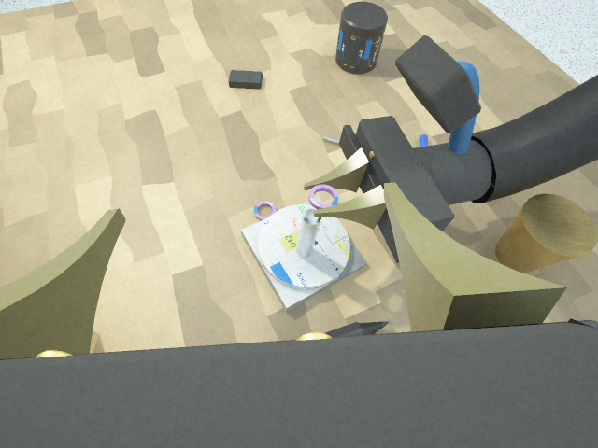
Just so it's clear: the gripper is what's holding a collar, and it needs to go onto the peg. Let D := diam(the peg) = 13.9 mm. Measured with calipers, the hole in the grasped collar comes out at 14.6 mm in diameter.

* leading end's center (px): [323, 199]
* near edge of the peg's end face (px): [311, 220]
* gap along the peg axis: 11.7 mm
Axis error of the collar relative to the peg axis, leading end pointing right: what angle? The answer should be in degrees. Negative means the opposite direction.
0
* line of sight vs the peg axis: 34 degrees
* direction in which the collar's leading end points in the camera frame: [-0.11, 0.53, 0.84]
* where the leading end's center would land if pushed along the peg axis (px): [320, 208]
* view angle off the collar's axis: 37 degrees
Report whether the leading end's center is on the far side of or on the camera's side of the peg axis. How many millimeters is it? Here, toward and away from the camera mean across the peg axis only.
7.4 mm to the far side
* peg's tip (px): [312, 215]
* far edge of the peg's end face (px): [313, 209]
